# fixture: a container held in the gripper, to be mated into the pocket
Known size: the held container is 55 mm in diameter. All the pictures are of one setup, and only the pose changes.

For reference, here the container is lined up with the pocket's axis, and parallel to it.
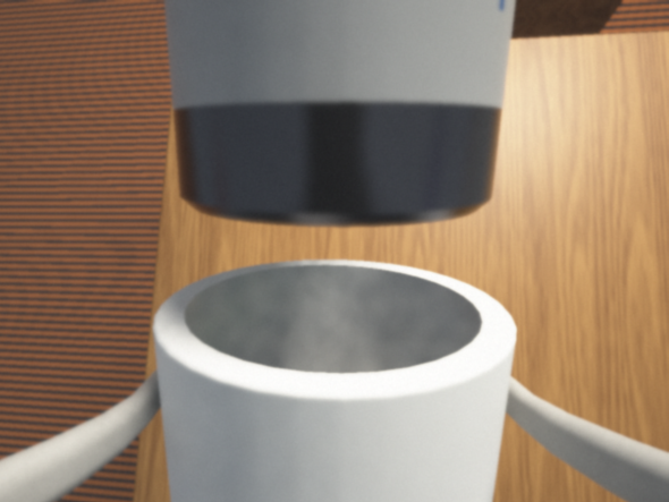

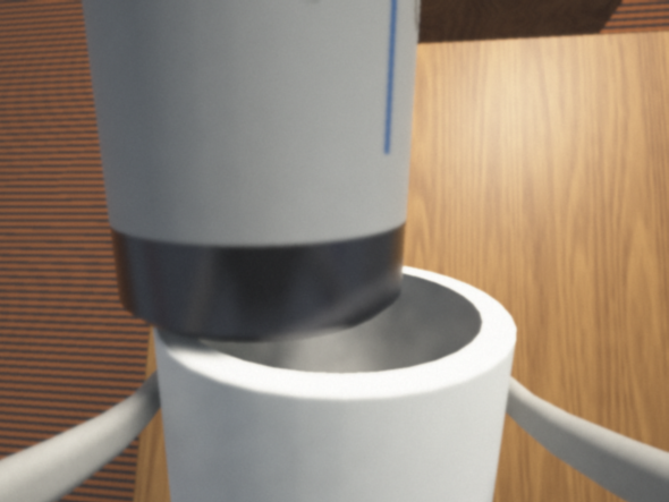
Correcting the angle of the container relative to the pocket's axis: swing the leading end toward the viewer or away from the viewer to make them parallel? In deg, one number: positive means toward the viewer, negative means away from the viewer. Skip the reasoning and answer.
0

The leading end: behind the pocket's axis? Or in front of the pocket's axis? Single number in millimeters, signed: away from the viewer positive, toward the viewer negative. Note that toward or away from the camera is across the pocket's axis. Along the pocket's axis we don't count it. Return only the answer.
3.4

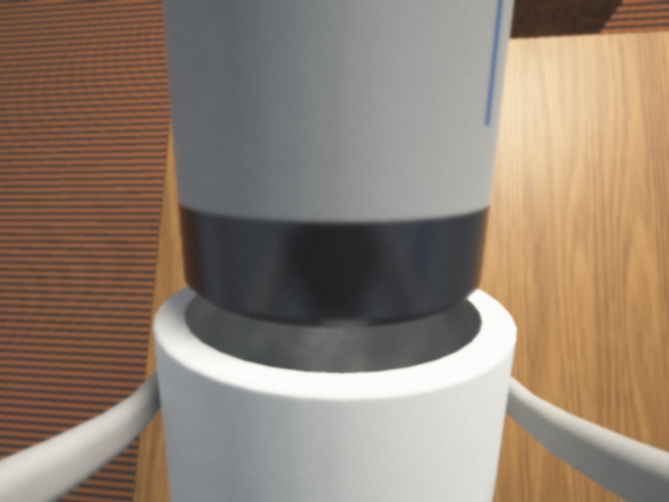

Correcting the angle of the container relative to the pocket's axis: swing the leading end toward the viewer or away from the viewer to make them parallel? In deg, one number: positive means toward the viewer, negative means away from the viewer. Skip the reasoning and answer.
0

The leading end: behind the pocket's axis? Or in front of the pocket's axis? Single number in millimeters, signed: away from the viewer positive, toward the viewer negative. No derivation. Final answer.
-0.3

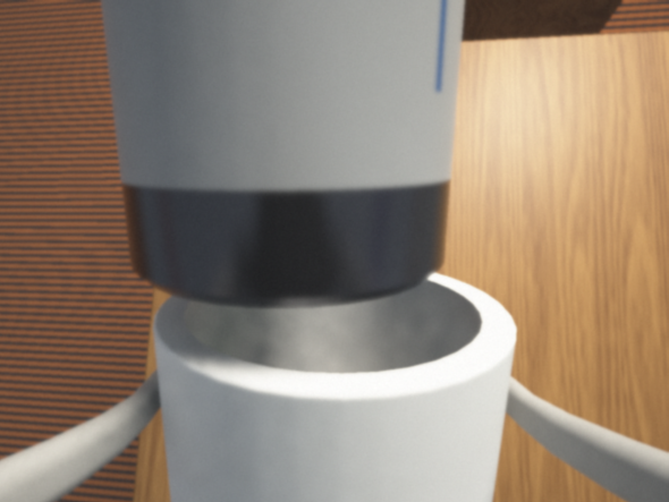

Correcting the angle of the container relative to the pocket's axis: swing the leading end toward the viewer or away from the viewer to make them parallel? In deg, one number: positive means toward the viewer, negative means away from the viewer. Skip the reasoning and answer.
-1

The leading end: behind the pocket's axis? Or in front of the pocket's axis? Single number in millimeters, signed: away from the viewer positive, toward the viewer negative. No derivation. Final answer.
-3.6

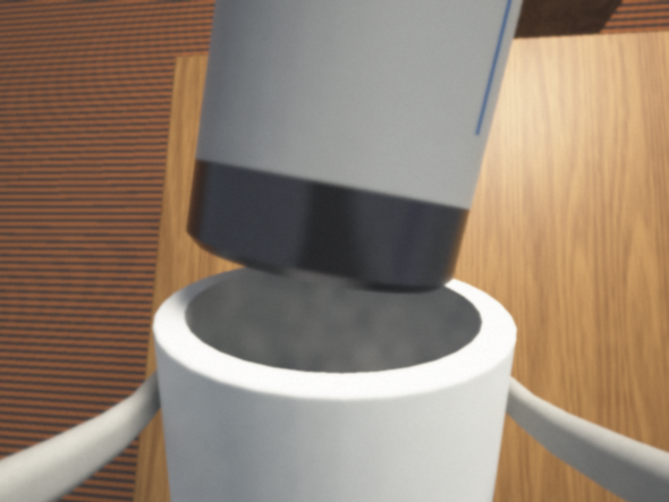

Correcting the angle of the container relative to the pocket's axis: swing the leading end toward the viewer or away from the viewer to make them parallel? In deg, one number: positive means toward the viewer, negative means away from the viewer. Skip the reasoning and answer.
-6

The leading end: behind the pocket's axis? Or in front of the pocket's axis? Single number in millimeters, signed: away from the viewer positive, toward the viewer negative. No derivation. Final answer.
7.8

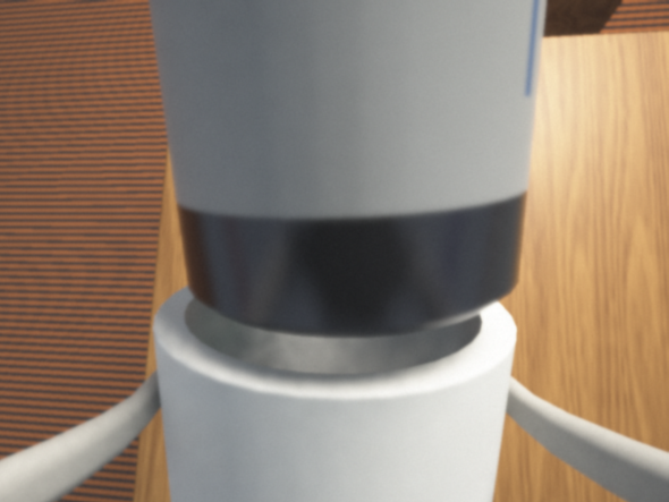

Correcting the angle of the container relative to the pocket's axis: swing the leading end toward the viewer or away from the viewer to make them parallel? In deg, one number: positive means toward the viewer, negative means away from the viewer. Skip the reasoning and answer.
1

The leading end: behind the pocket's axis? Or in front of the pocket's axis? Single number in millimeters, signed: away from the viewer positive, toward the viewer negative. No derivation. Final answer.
-7.7

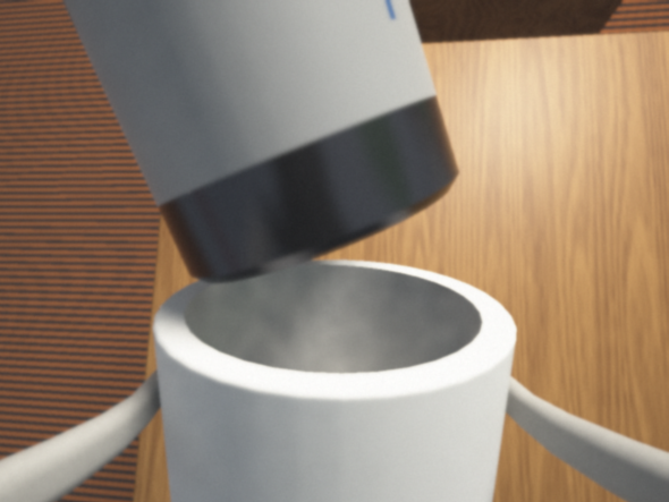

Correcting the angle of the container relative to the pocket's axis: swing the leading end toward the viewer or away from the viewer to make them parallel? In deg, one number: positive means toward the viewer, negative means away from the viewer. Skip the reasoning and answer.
-2

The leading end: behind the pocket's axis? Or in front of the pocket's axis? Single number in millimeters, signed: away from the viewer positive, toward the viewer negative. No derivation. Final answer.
4.7

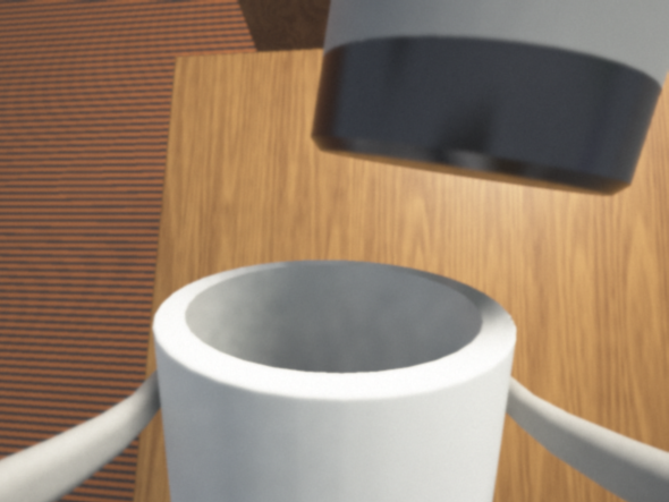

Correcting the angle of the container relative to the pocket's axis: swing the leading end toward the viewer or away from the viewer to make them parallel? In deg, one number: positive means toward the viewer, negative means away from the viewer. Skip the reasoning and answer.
-5

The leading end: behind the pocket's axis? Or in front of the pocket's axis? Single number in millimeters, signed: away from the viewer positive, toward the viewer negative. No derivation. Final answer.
5.8
